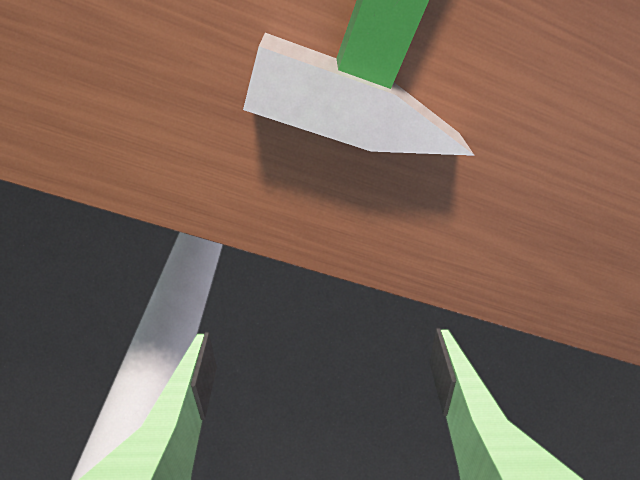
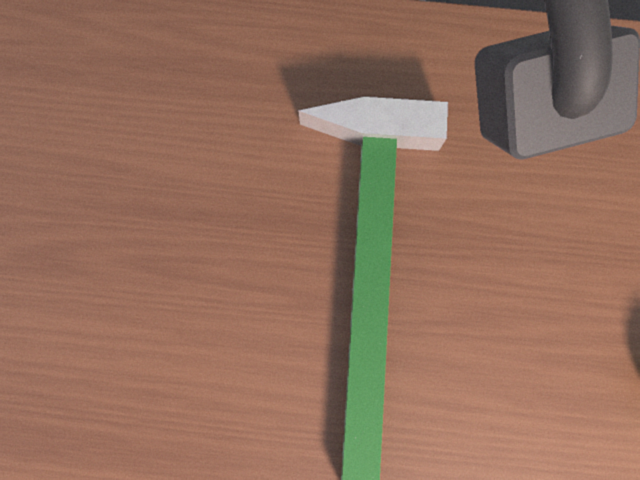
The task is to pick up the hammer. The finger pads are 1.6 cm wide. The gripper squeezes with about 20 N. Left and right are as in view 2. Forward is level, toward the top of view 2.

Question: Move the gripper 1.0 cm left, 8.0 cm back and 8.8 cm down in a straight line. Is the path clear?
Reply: No
